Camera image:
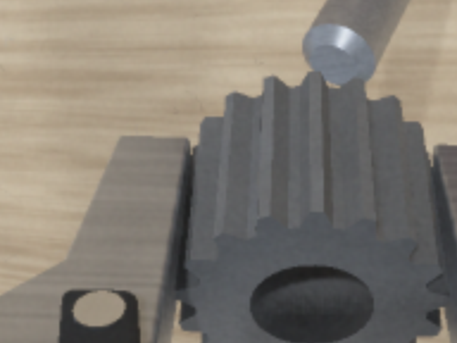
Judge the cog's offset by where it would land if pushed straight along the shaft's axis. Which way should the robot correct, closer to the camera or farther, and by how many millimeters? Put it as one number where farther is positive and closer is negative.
+1.7 mm
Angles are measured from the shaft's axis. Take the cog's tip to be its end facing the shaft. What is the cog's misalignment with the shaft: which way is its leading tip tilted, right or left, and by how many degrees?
Left, 20 degrees
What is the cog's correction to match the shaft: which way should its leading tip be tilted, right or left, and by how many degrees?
Right, 20 degrees
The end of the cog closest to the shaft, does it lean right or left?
It leans left.
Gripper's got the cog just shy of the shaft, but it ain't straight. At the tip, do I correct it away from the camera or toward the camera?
Toward
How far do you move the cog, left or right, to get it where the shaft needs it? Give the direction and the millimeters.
3.3 mm left
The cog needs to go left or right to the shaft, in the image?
Left
